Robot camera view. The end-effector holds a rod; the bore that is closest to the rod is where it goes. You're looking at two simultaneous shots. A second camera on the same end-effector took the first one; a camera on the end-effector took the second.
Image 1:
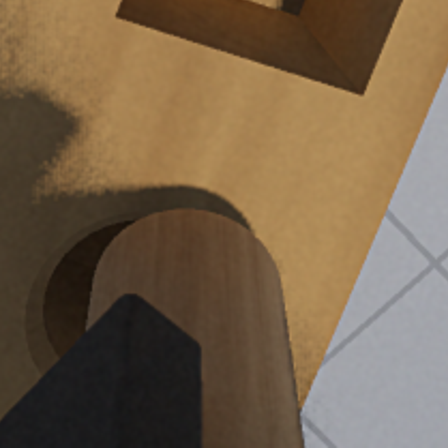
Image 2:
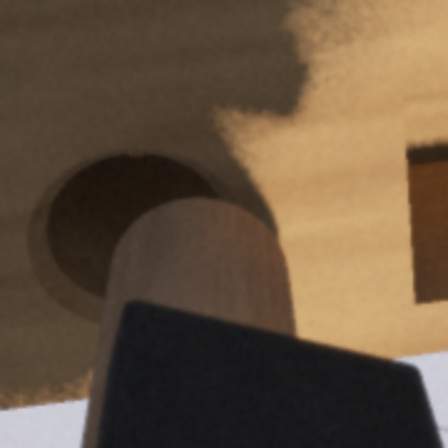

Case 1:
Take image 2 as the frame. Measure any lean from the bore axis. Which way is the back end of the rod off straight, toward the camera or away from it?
Toward the camera, by 8°.

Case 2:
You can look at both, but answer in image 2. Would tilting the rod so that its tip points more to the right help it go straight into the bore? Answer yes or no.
no

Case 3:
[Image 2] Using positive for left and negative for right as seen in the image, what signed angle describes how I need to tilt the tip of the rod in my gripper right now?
5°

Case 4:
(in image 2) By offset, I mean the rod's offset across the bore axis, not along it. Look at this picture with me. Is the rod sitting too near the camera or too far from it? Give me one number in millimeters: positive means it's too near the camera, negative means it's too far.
-1.3 mm

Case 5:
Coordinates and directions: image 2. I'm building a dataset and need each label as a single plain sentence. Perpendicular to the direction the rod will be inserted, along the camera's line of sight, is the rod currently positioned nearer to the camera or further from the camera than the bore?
It is positioned further from the camera.
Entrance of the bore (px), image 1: (138, 316)
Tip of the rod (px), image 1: (187, 295)
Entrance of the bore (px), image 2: (136, 241)
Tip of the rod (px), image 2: (199, 280)
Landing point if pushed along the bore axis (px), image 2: (196, 250)
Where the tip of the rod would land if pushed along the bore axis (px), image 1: (179, 269)
